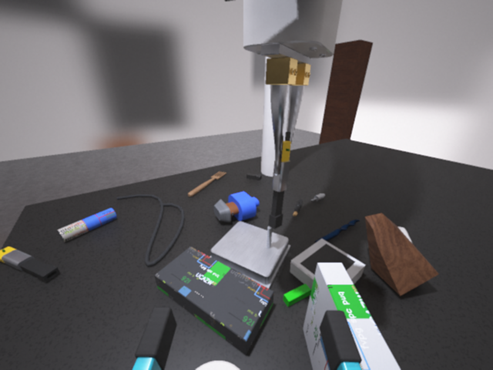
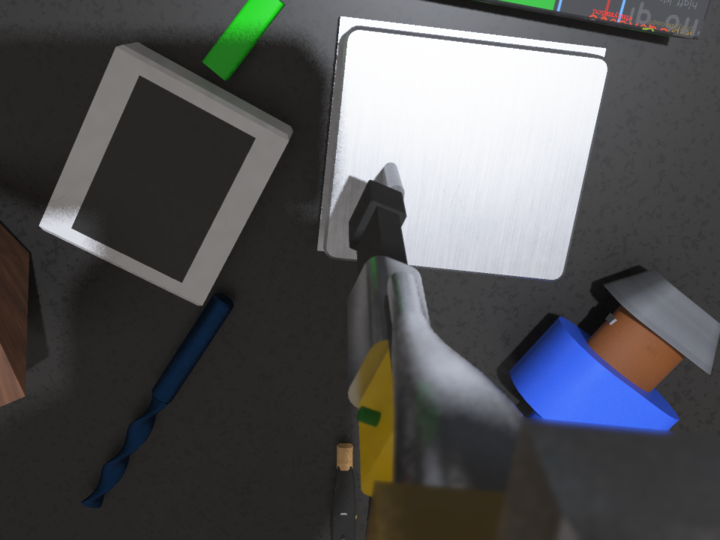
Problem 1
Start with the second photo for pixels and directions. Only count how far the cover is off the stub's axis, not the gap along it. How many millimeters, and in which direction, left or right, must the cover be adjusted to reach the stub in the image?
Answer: 5.2 mm, right
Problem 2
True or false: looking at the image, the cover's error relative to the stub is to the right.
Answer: False
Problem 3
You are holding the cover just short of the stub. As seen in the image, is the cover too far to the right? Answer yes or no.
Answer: No
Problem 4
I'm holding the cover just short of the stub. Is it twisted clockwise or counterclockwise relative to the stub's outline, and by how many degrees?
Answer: Clockwise, 17 degrees.
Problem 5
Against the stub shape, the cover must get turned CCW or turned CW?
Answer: CCW
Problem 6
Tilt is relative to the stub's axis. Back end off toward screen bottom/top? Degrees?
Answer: Toward screen bottom, 7°
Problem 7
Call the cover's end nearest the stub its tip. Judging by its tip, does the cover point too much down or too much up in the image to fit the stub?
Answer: up
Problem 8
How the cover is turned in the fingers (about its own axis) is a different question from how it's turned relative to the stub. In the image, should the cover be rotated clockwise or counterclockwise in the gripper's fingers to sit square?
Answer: counterclockwise
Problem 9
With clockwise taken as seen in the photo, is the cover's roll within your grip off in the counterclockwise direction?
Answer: No
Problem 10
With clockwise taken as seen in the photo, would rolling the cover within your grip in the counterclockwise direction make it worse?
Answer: No
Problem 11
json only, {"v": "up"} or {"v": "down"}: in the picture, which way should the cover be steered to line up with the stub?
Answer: {"v": "up"}
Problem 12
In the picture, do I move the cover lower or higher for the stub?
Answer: Move it higher in the picture.
